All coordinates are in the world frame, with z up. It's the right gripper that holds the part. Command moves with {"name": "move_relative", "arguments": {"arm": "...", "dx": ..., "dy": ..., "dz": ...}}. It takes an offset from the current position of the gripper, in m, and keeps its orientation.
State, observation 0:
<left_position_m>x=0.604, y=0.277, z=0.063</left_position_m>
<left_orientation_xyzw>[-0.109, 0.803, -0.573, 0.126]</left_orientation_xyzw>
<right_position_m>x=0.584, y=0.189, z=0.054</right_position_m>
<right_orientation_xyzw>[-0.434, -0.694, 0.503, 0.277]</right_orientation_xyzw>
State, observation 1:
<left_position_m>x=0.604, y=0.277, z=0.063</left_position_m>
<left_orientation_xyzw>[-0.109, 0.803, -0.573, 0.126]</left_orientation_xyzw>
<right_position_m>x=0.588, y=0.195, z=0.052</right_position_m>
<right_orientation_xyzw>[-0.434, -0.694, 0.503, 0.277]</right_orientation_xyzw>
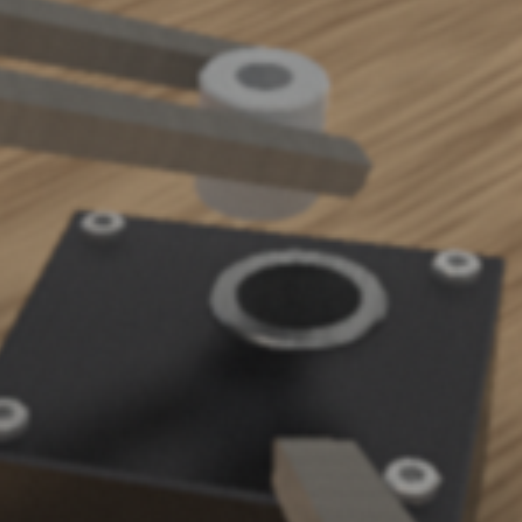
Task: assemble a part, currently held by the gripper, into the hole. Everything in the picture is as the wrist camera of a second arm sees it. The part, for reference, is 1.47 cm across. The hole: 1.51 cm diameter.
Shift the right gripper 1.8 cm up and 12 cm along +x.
{"name": "move_relative", "arguments": {"arm": "right", "dx": 0.120, "dy": 0.000, "dz": 0.018}}
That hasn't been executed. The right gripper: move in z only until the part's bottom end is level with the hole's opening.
{"name": "move_relative", "arguments": {"arm": "right", "dx": 0.000, "dy": 0.000, "dz": -0.011}}
